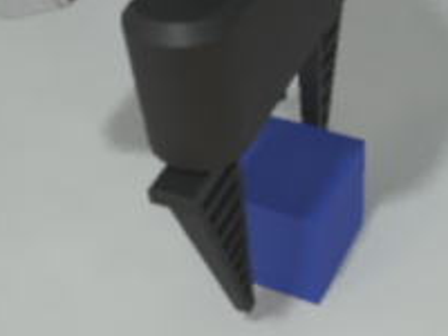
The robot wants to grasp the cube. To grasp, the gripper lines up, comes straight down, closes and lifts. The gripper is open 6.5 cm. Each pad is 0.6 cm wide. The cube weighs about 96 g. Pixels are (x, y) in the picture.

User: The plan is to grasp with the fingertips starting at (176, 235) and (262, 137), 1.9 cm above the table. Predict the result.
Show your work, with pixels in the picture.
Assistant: Way in: clear.
Between the pads: nothing. They close 0.4 cm to the side of it.
Answer: The fingers miss it, and close on air.
